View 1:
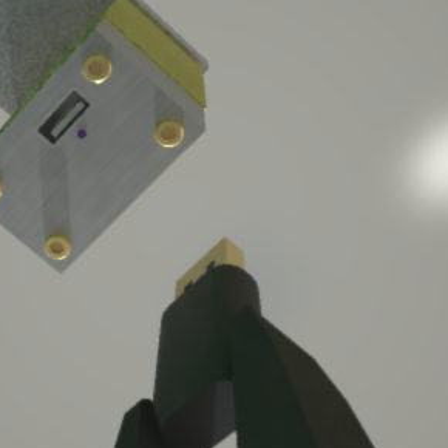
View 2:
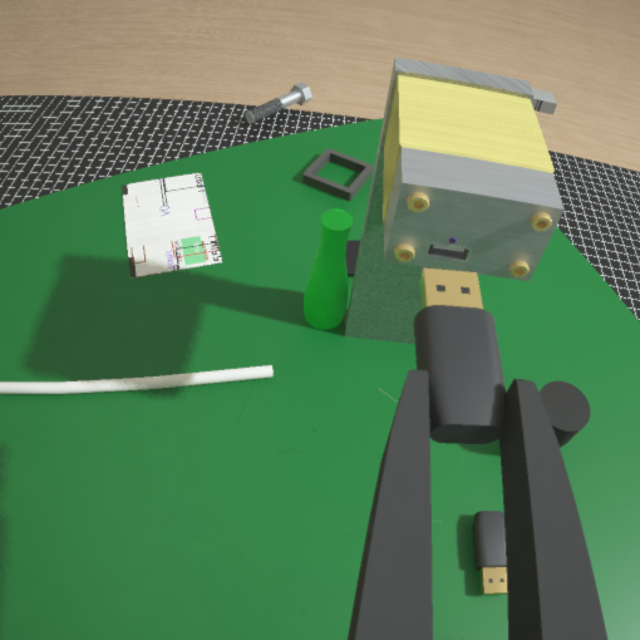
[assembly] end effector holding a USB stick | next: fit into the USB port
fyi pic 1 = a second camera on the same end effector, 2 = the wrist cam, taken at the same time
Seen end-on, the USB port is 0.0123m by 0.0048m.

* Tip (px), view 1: (209, 267)
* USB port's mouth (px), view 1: (63, 117)
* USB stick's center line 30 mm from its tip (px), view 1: (209, 377)
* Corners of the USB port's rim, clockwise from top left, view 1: (74, 89), (91, 104), (53, 145), (36, 130)
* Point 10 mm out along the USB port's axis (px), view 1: (55, 131)
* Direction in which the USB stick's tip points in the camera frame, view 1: [0.03, -0.44, 0.90]
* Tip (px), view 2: (448, 276)
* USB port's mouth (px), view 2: (448, 252)
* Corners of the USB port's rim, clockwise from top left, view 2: (430, 244), (469, 249), (465, 260), (426, 255)
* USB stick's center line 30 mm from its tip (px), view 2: (462, 395)
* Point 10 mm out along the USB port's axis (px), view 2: (450, 276)
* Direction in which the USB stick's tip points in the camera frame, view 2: [0.01, -0.80, 0.60]
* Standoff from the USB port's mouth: 40.6 mm
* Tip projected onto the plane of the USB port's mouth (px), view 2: (438, 165)
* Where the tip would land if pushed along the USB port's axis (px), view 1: (203, 180)
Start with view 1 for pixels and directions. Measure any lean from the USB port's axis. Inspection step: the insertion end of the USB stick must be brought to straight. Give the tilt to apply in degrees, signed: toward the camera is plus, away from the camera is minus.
-2°
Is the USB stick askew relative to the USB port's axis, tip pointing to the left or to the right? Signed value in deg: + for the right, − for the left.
1
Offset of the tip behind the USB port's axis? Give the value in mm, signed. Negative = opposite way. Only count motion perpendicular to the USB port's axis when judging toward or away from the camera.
7.6
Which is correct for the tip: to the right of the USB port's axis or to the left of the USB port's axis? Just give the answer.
Right
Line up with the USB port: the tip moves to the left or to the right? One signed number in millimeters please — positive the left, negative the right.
32.1
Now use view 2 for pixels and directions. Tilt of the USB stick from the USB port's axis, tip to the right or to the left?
Left
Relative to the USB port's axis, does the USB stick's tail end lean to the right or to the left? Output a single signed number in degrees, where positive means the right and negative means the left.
2
